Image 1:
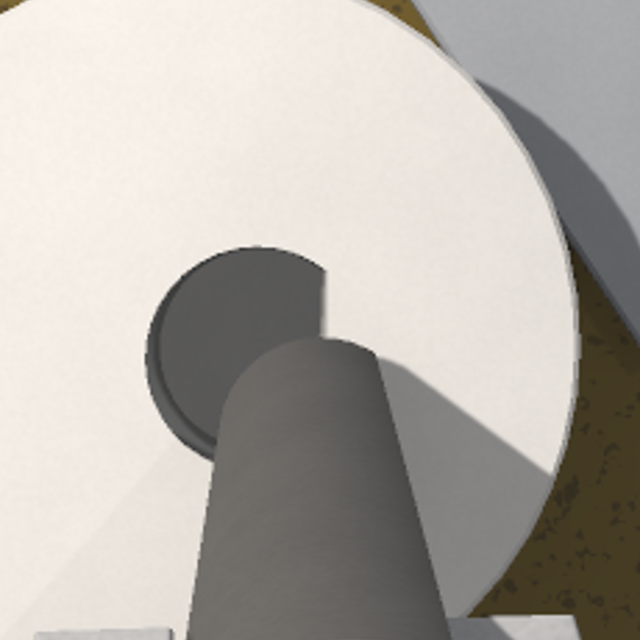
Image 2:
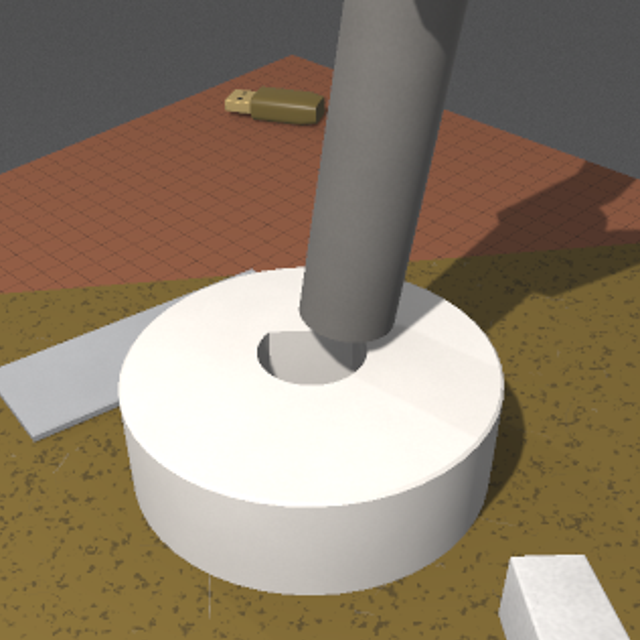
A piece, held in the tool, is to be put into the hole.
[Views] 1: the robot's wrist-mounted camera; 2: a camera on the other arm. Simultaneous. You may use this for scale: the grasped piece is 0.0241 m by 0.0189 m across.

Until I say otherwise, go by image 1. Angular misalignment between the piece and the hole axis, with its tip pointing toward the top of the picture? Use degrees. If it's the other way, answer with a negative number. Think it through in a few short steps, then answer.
Tip at (320, 436)
50 mm back along its center line: (330, 558)
If it were straight, that would be at (333, 488)
The difference has a component of 71.1 px toward the bottom of the picture
At about 10.74 px/mm, that's 71.1 / 10.74 = 6.6 mm
Its back end leans asin(6.6 / 50) = 8° that way, so its tip points toward the top of the picture
Final answer: 8
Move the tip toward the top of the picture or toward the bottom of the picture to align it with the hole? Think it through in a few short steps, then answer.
Tip at (320, 436), hole at (257, 360)
Gap along the axis ≈ 5.7 mm
Pushed straight in, it lands at (318, 432)
Its miss has a component of 72.1 px toward the bottom of the picture
Scale that way ≈ 8.18 px/mm
Offset = 72.1 / 8.18 = 8.8 mm
Final answer: Up
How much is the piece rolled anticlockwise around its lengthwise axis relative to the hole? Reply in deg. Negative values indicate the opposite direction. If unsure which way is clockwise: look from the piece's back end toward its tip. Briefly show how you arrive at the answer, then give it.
Across its tip, its midline runs from (240, 439) to (399, 434)
Matched to the hole, that would run from (240, 437) to (399, 435)
So it's rolled about 1° anticlockwise
Final answer: 1
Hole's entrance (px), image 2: (311, 350)
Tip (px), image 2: (346, 313)
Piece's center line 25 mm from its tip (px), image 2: (363, 223)
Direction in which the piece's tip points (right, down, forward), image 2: [-0.08, 0.71, 0.70]
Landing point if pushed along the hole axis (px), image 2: (346, 332)
